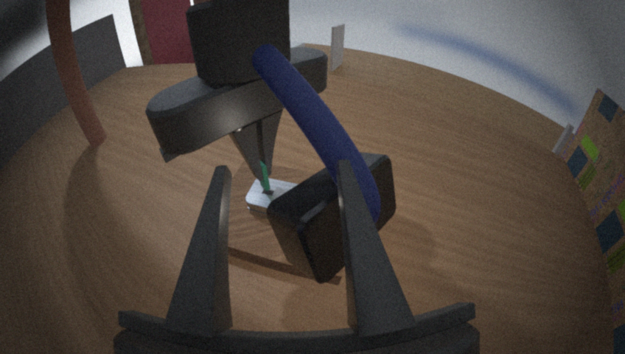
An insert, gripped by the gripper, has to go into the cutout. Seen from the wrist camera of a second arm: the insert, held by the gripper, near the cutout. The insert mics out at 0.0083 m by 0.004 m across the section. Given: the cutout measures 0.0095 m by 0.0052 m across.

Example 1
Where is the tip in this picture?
(265, 187)
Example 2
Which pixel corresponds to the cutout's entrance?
(267, 192)
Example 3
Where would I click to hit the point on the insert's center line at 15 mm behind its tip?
(262, 174)
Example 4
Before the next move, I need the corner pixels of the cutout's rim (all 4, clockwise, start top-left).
(263, 188), (274, 191), (272, 195), (261, 193)
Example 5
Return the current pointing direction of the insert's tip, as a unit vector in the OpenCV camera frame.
[-0.01, 0.70, 0.71]
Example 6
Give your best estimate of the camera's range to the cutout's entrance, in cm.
18.7 cm
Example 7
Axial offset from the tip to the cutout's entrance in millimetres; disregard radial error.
1.6 mm
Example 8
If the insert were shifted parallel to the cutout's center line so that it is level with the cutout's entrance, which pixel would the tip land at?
(265, 188)
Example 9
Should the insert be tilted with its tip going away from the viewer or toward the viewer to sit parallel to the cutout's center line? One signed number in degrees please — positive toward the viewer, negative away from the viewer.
0.0
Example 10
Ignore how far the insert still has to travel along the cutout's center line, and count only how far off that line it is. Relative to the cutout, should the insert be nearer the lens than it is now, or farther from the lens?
Nearer
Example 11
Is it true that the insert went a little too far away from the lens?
Yes
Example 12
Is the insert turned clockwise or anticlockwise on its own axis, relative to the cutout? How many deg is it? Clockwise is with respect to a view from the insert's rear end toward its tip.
Unclear from this view: somewhere between 47.0 degrees clockwise and 16.0 degrees clockwise. A closer look or another angle would help.
